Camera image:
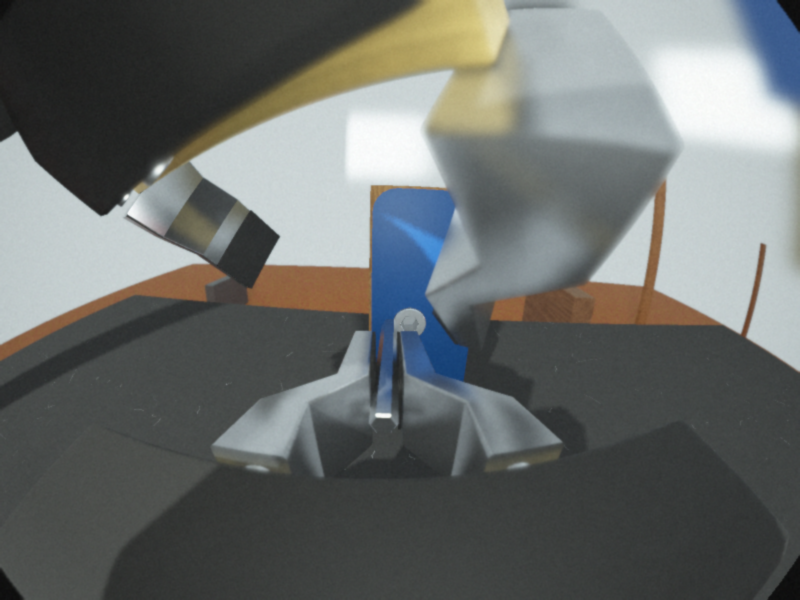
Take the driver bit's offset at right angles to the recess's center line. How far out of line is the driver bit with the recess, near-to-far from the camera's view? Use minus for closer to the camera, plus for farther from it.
-0.8 mm

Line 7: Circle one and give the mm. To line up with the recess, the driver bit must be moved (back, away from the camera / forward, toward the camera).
Back, away from the camera, 0.8 mm

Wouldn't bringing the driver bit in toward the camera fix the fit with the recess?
No

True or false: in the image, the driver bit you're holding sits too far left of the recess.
True

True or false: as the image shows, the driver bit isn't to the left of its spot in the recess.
False
